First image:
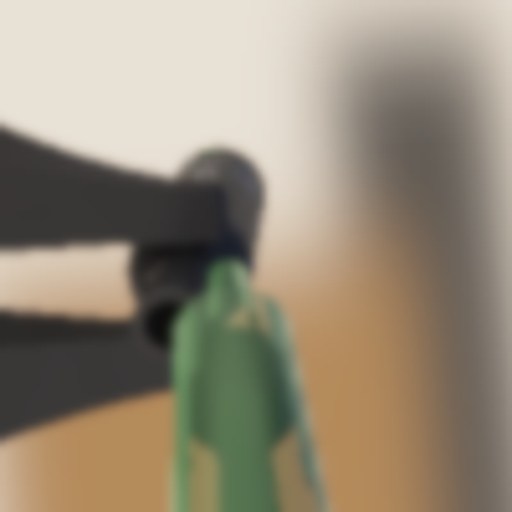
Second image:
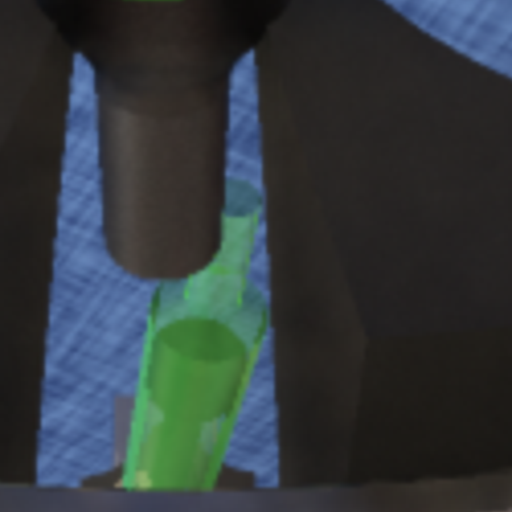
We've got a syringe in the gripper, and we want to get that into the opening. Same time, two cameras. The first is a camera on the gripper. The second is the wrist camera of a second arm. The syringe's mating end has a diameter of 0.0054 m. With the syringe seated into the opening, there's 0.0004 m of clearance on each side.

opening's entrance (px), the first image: (168, 325)
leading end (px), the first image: (229, 279)
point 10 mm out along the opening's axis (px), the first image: (160, 348)
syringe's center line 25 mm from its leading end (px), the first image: (236, 358)
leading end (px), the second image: (236, 197)
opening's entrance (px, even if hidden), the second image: (163, 235)
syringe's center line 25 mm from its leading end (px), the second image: (204, 333)
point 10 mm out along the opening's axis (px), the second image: (163, 305)
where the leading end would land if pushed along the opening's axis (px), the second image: (238, 163)
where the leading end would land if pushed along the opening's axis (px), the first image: (231, 271)
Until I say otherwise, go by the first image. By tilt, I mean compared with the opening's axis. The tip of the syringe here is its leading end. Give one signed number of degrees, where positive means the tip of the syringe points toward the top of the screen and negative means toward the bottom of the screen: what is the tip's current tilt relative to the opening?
4.5
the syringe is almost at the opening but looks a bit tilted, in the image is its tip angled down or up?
its tip is angled up.
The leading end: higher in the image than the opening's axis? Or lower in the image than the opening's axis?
higher
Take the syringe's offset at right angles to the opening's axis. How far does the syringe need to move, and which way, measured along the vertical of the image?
6.4 mm toward the bottom
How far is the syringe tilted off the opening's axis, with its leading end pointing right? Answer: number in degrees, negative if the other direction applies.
-4.6
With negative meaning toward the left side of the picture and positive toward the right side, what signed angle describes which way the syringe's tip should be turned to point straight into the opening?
+4.6°
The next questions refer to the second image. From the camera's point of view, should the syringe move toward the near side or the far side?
Toward the near side.
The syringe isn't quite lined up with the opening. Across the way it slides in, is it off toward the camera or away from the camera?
away
